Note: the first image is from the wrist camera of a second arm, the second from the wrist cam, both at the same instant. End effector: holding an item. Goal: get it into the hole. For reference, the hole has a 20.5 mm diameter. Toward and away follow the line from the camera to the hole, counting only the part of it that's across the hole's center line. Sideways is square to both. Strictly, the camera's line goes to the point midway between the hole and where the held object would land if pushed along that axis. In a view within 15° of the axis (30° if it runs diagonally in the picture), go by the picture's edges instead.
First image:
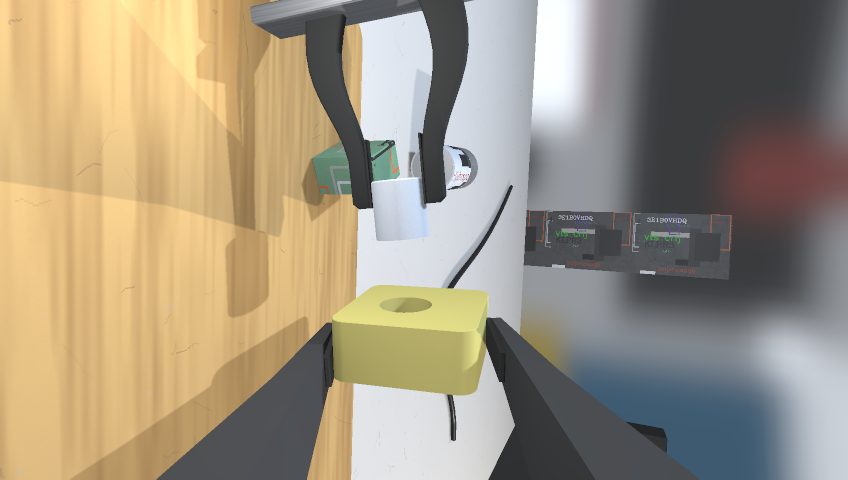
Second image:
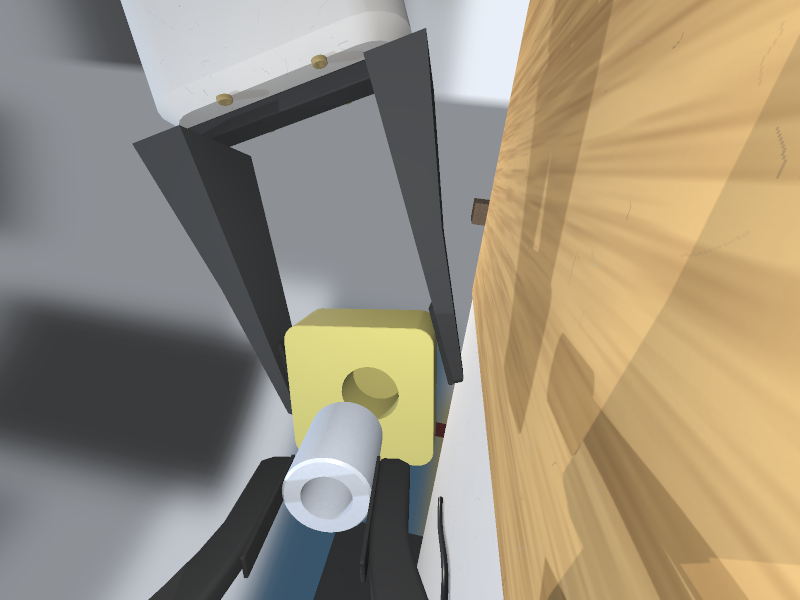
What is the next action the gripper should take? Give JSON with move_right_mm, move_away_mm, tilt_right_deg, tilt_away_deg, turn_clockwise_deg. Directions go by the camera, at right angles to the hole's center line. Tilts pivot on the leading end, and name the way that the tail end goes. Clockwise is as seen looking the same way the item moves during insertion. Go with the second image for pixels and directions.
{"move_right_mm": 1.3, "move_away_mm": 2.8, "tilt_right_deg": -6, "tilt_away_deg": 1, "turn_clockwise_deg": 0}
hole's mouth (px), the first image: [405, 304]
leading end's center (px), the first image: [402, 237]
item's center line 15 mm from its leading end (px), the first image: [399, 197]
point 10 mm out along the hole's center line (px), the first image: [405, 279]
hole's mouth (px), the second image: [369, 394]
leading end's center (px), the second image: [346, 433]
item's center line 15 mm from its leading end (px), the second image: [333, 475]
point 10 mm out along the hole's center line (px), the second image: [362, 409]
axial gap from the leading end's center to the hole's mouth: 26.9 mm
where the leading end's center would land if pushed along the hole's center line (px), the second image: [369, 386]
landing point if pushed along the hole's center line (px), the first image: [403, 306]
